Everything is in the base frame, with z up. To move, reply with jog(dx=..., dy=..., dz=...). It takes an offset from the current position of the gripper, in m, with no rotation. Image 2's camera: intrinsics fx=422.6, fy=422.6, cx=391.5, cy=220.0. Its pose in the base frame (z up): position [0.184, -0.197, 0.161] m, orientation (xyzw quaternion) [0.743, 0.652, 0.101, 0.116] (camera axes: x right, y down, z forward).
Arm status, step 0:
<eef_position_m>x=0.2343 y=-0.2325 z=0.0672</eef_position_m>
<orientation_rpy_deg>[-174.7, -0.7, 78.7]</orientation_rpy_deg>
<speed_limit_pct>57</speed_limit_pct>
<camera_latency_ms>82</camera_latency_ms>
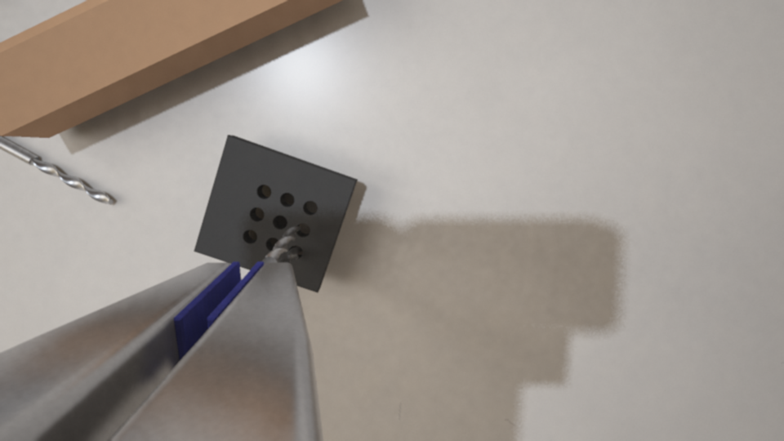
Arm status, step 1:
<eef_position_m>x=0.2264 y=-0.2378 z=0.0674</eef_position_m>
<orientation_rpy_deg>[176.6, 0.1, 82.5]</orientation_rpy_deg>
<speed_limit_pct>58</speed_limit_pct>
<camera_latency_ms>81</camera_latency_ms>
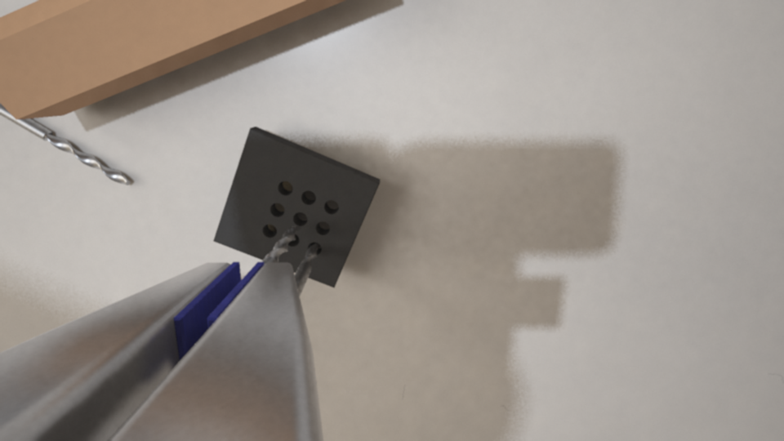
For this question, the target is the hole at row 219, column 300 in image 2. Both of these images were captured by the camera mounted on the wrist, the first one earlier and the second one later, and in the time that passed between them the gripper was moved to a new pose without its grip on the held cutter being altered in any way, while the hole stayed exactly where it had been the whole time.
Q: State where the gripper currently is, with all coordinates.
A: x=0.2264 y=-0.2378 z=0.0674
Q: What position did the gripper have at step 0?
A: x=0.2343 y=-0.2325 z=0.0672
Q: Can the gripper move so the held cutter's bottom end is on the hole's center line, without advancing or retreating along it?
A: jog(dx=-0.0018, dy=0.0011, dz=0.0000)
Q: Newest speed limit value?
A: 58%
